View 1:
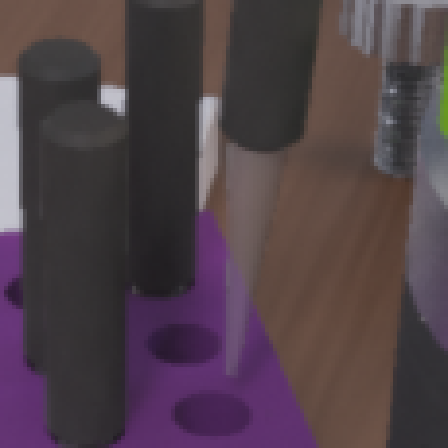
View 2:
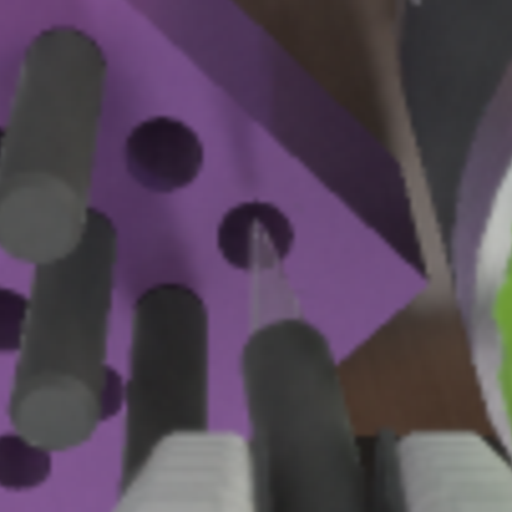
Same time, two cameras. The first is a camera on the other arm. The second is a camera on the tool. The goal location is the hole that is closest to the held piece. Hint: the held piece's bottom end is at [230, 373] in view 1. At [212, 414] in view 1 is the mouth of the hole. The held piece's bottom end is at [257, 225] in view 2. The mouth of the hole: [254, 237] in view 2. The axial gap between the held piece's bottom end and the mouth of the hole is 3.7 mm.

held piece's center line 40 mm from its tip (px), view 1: [273, 34]
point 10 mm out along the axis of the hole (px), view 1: [215, 336]
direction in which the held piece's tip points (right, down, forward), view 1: [-0.05, 0.73, 0.69]
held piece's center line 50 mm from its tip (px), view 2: [310, 478]
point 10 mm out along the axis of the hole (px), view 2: [257, 278]
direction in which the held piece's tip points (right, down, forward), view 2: [-0.06, -0.59, 0.81]
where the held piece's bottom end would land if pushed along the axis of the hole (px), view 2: [257, 211]
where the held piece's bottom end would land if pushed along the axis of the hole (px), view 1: [229, 401]
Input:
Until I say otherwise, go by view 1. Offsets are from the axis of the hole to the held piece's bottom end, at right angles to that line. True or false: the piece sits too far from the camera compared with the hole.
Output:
True
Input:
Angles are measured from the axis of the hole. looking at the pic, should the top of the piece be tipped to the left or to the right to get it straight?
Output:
left
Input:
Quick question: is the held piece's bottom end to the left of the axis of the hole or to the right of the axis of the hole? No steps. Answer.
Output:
right
